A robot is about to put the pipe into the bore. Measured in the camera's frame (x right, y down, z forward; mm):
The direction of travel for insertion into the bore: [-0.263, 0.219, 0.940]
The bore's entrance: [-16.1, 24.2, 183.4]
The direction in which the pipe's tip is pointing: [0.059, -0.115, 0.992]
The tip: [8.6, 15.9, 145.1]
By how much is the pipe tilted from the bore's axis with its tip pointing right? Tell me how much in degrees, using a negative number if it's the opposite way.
18
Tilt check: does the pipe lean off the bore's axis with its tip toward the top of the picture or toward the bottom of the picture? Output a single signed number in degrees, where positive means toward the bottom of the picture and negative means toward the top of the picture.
-20
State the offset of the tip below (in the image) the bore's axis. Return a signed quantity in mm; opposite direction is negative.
0.5
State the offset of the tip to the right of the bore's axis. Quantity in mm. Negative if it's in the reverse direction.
13.6
